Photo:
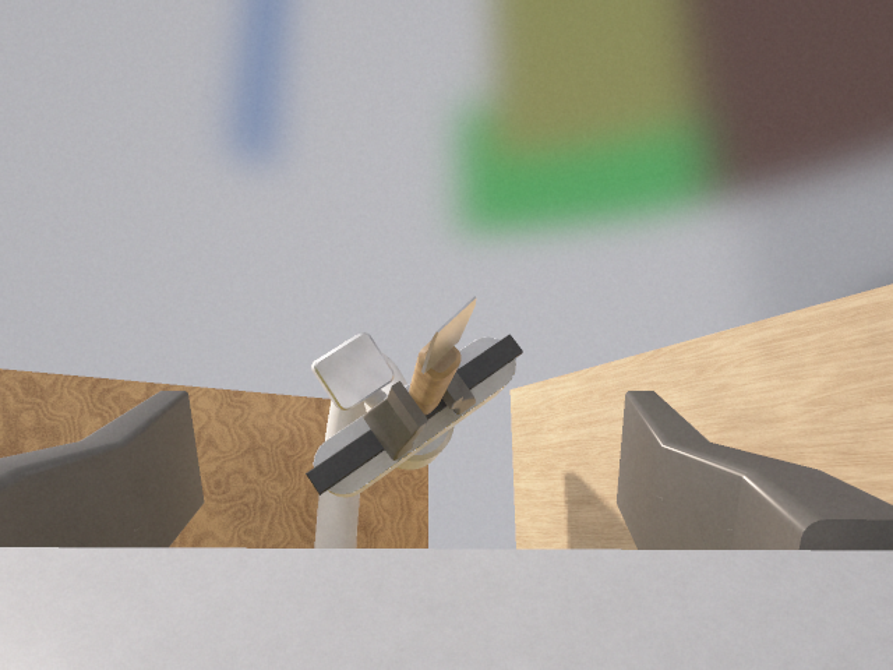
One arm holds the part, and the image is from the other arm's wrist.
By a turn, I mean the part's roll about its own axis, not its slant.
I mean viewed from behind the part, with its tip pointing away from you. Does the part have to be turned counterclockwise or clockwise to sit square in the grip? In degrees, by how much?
9 degrees counterclockwise
